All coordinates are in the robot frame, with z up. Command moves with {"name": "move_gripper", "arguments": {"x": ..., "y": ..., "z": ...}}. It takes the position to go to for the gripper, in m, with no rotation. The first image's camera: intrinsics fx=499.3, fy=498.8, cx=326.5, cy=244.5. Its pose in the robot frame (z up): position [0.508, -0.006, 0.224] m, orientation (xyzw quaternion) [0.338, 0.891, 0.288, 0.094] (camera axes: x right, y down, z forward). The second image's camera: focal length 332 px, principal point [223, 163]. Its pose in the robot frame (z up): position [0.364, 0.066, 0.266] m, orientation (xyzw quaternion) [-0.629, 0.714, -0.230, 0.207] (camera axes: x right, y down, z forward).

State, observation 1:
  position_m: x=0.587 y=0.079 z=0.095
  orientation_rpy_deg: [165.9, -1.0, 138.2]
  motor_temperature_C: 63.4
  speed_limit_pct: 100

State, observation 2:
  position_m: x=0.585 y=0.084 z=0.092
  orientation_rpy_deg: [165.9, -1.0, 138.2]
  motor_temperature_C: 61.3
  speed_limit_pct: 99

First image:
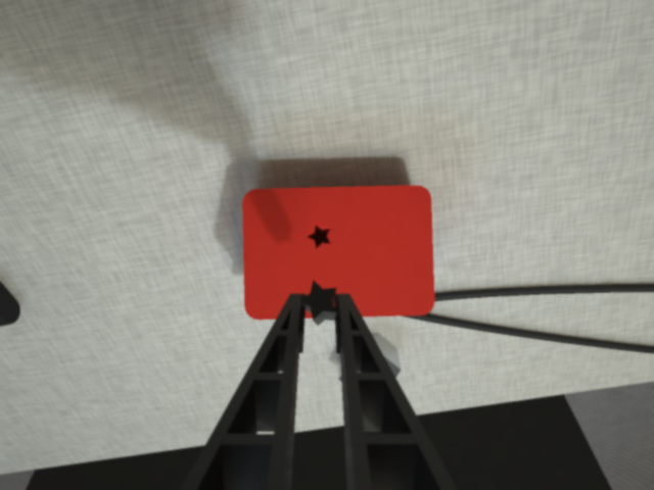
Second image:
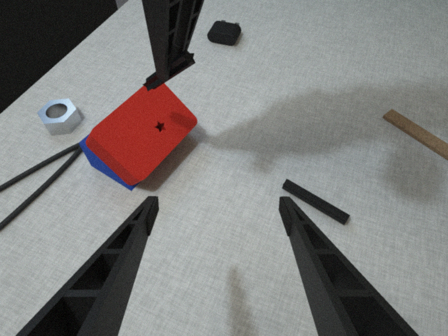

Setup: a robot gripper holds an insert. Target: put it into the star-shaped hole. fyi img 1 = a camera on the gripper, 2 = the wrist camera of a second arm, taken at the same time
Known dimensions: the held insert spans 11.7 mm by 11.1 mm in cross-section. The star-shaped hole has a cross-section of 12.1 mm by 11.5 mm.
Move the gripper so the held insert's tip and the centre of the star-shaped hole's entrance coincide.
{"name": "move_gripper", "arguments": {"x": 0.583, "y": 0.082, "z": 0.039}}

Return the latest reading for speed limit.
99%

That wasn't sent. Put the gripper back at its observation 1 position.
{"name": "move_gripper", "arguments": {"x": 0.587, "y": 0.079, "z": 0.095}}

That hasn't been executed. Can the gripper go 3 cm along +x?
{"name": "move_gripper", "arguments": {"x": 0.615, "y": 0.084, "z": 0.092}}
